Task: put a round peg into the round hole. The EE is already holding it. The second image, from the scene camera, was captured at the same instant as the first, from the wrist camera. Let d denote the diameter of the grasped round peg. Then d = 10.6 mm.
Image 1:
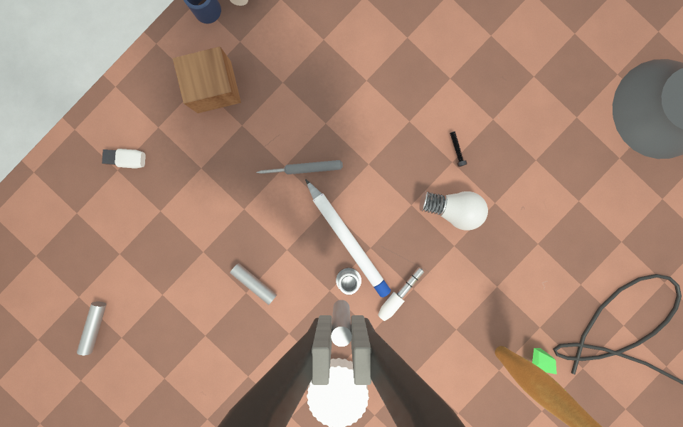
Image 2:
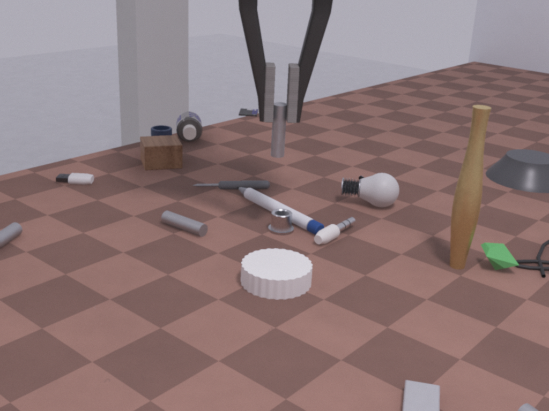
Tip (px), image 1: (341, 307)
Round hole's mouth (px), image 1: (349, 284)
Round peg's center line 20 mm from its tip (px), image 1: (341, 319)
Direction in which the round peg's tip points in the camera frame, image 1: [0.00, -0.06, 1.00]
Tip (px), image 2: (277, 155)
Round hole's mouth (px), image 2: (281, 212)
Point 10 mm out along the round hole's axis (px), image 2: (282, 201)
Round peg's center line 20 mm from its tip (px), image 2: (278, 131)
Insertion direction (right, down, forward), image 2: [-0.04, 0.93, 0.37]
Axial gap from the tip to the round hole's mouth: 50.4 mm
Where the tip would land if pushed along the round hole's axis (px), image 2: (274, 214)
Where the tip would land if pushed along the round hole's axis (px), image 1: (341, 289)
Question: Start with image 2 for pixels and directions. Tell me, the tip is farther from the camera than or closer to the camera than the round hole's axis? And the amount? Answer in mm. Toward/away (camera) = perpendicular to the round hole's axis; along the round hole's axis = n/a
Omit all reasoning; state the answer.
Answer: 4.5 mm closer
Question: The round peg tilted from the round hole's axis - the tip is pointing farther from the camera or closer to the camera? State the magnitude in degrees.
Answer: 3° farther
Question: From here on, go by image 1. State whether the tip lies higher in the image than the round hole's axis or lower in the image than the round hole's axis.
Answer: Lower
